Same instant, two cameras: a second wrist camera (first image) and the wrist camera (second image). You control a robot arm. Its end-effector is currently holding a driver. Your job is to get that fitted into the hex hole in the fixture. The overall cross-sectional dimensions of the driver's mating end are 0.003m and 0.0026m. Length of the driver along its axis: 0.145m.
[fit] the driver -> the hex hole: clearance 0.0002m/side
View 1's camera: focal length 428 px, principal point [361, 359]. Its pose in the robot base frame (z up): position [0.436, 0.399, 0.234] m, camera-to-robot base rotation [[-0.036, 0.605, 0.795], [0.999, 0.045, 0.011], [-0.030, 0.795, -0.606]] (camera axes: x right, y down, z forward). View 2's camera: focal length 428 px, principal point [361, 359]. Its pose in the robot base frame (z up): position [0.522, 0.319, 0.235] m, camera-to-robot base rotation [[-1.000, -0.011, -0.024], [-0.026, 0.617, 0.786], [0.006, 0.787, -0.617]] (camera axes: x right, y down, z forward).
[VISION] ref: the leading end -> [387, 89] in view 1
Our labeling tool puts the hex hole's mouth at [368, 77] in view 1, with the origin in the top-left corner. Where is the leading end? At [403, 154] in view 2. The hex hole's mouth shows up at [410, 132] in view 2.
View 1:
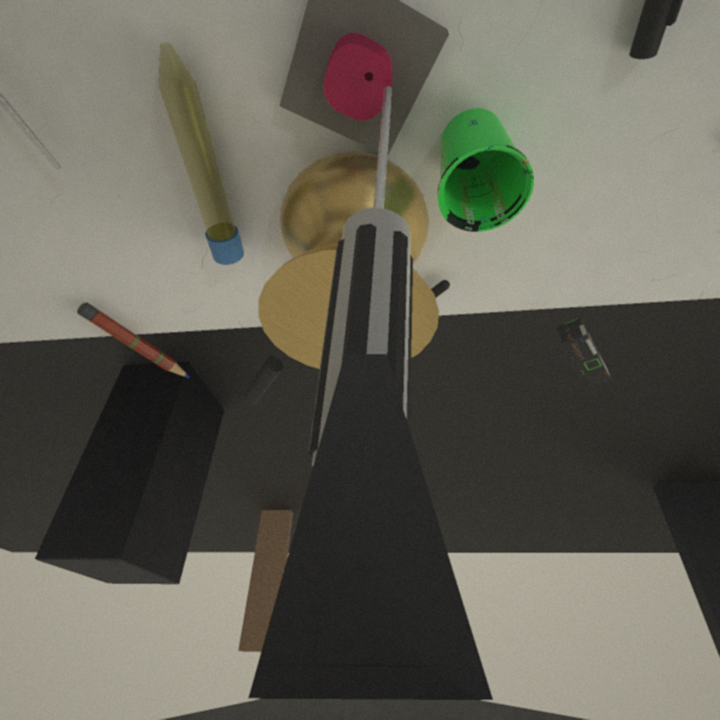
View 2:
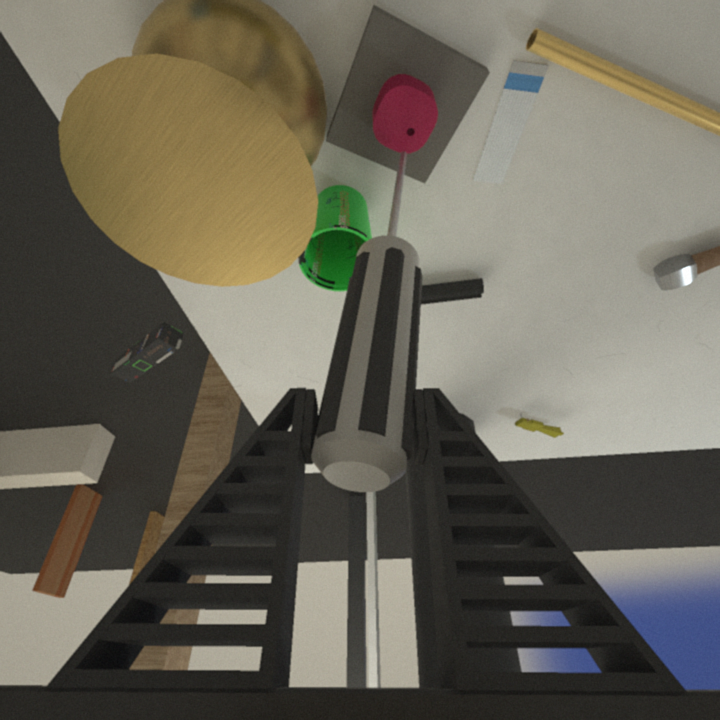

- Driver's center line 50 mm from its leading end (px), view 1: [380, 178]
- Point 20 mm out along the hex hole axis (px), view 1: [367, 100]
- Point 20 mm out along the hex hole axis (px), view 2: [414, 156]
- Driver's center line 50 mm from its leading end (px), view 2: [394, 219]
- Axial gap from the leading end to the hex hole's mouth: 4.0 mm
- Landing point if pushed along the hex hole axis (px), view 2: [402, 149]
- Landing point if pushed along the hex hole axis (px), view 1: [387, 85]
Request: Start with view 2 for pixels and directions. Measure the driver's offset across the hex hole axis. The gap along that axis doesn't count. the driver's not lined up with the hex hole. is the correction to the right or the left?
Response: to the right
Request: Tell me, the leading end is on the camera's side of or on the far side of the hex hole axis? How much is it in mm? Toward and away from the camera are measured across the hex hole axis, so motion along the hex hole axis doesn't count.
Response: Far side, 6.3 mm
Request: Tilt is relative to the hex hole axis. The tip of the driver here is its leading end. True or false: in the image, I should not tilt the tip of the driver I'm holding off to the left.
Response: False
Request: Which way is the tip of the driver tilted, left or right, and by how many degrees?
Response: Right, 7 degrees
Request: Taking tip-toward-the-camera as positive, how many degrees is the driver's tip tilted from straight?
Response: -4 degrees
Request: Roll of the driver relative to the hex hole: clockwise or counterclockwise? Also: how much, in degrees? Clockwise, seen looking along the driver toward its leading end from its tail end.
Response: Can't tell exactly from this view: somewhere between 19° clockwise and 10° counterclockwise. I'd look again from closer, or from another side.
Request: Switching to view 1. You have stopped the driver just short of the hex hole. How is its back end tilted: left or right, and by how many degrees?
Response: Left, 3°
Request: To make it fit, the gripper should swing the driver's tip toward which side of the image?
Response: Left
